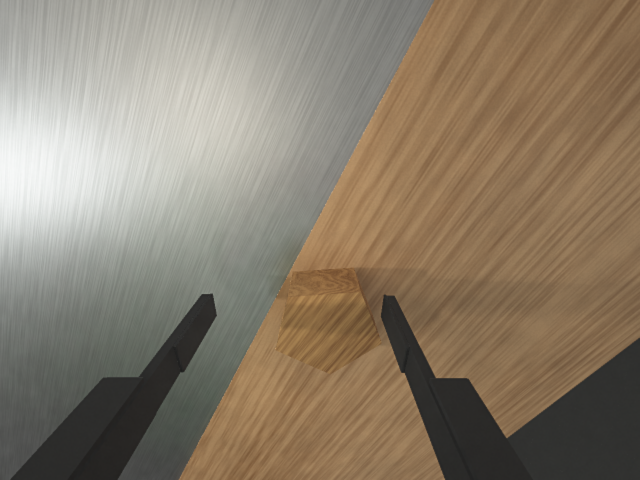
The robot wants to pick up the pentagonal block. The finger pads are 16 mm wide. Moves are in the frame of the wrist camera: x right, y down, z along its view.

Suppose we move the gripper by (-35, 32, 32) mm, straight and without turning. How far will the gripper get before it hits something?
About 7 mm
